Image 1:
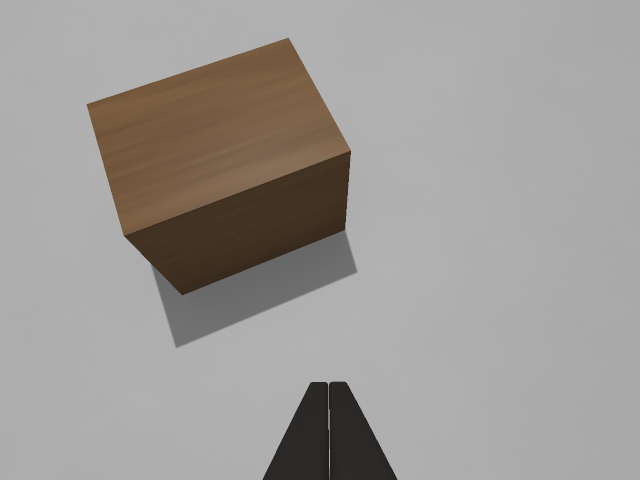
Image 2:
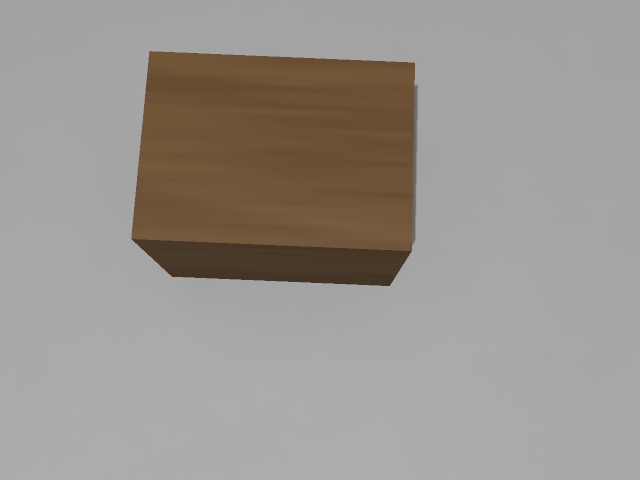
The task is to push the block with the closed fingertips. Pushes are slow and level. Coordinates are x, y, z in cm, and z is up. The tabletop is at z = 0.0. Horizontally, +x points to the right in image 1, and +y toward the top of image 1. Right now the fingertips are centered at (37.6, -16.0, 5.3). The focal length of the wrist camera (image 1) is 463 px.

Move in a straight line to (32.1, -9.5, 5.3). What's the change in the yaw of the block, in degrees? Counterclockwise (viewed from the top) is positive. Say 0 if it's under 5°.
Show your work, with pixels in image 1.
The push goes from (328, 398) to (163, 194).
In image 1, it goes mostly up.
The center of mass is at (232, 174). Projected to the push's height, it's at (219, 141).
The push's line passes left of the center of mass.
Pushing up, left of the center of mass, turns it clockwise.
Answer: -21

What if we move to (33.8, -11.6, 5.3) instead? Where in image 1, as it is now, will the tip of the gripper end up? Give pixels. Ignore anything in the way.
(210, 251)

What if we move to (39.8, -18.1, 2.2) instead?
(400, 478)

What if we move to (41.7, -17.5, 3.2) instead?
(464, 456)
